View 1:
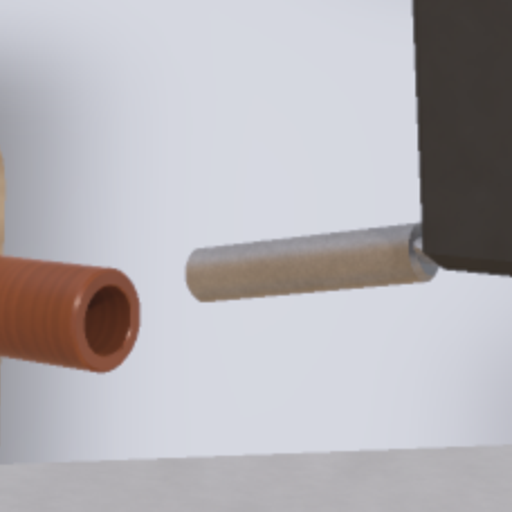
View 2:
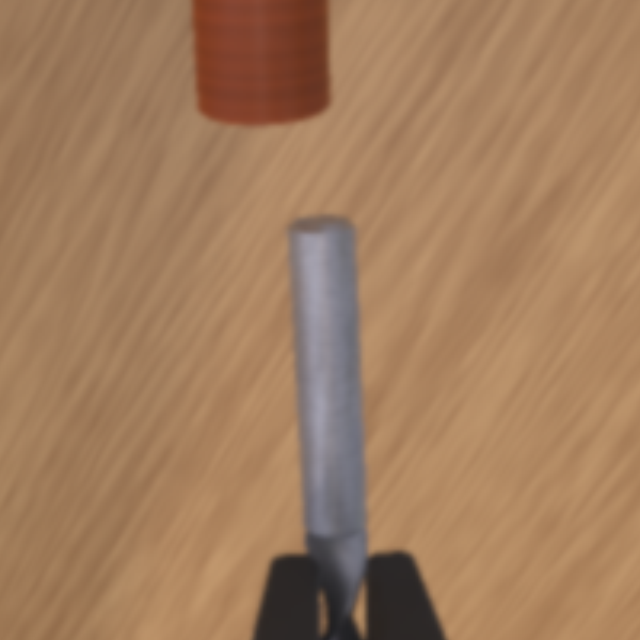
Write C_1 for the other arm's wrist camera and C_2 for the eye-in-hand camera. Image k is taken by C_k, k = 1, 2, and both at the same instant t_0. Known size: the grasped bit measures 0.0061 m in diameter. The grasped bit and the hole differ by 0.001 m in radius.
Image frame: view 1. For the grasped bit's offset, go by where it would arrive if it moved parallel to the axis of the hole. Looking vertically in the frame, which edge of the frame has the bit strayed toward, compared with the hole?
The top edge
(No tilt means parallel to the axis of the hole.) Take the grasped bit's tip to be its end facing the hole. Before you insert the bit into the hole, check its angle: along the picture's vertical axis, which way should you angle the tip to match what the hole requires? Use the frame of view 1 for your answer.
Up
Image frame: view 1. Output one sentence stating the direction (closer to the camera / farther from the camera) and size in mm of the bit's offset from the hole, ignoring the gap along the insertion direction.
The bit is 4.0 mm farther from the camera.
